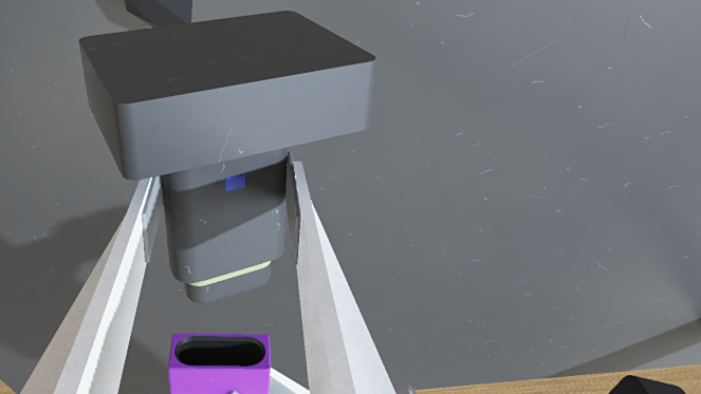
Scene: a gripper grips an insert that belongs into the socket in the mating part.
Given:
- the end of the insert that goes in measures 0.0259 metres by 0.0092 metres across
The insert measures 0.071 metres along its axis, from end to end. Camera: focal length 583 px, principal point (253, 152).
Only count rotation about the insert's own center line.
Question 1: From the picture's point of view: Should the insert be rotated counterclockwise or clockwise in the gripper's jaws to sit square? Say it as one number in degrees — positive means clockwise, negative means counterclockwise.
24

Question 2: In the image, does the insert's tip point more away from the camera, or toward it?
away

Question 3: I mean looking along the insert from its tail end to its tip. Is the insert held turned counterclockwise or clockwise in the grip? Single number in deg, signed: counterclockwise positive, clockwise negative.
24
